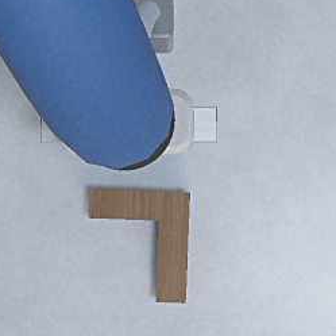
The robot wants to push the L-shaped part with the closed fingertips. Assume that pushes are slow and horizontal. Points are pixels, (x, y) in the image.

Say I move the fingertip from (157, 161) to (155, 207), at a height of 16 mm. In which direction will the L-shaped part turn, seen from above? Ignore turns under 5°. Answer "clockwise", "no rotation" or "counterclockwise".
no rotation
